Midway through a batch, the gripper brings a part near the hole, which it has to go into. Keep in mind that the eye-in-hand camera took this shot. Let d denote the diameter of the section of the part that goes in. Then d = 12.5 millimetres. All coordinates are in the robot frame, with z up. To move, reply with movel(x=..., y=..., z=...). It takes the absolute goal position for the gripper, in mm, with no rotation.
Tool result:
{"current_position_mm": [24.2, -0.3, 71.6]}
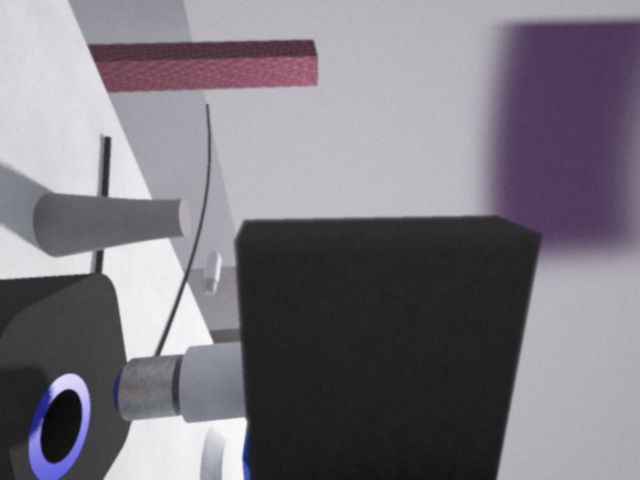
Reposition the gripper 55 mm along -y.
movel(x=24.2, y=-55.3, z=71.6)
